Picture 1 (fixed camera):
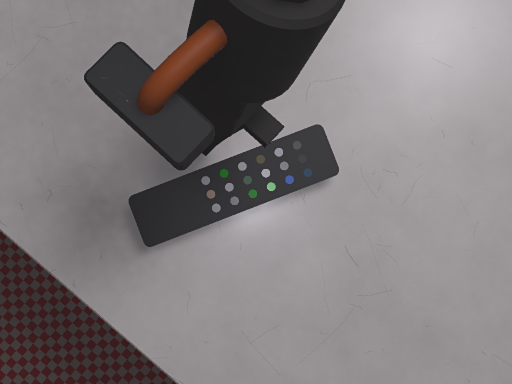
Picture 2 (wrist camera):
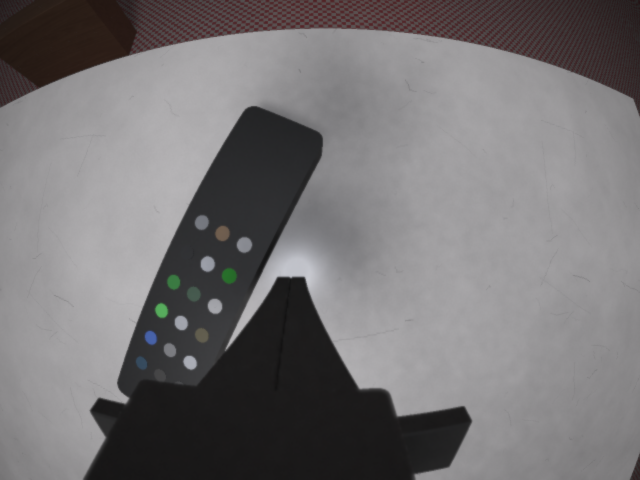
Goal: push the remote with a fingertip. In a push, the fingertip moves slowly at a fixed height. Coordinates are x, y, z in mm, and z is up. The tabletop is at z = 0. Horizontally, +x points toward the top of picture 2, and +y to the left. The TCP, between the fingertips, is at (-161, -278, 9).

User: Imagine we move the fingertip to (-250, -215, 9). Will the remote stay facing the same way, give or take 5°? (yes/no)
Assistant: yes

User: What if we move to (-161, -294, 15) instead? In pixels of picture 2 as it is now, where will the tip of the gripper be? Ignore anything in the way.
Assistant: (324, 284)
